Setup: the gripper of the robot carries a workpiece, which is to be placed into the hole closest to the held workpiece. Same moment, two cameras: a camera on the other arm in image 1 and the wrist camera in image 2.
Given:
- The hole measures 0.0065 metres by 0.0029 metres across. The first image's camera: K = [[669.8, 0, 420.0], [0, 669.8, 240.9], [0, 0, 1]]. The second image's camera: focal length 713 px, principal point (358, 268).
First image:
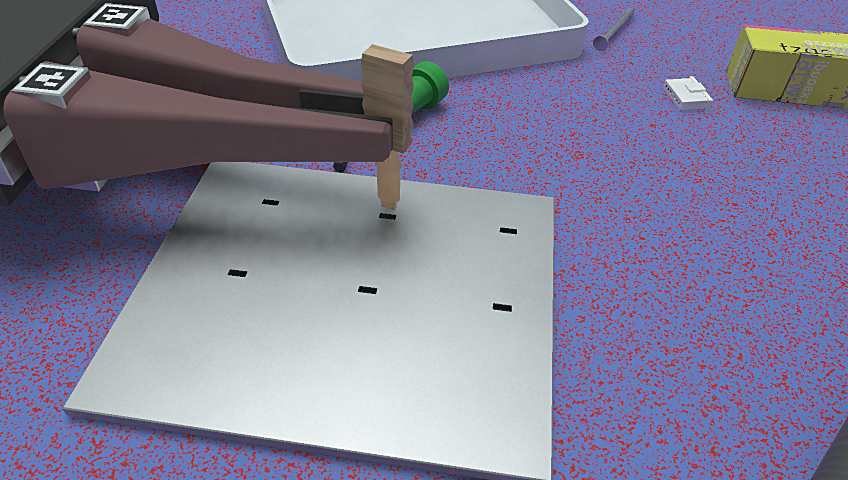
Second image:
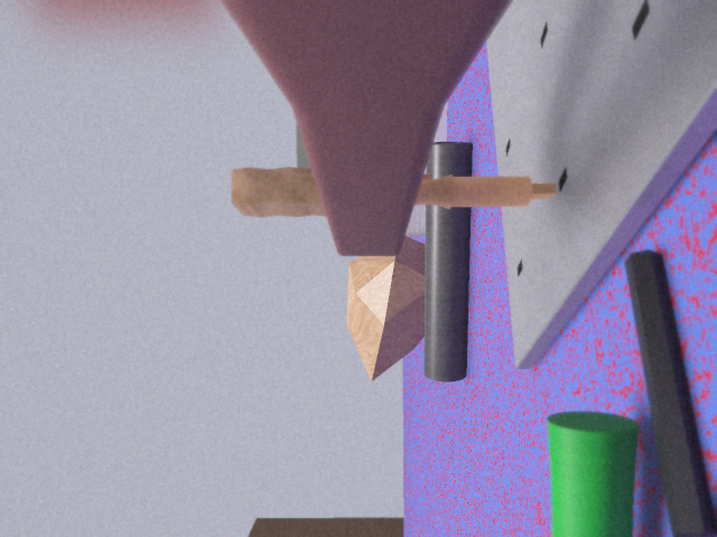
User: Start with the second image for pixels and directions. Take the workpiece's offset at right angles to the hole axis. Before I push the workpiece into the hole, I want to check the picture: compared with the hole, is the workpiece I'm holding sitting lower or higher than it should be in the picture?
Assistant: lower
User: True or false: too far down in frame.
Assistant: True
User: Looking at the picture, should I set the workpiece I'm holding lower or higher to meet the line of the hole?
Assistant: higher
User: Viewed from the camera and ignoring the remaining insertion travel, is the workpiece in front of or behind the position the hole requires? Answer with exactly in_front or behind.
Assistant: in_front
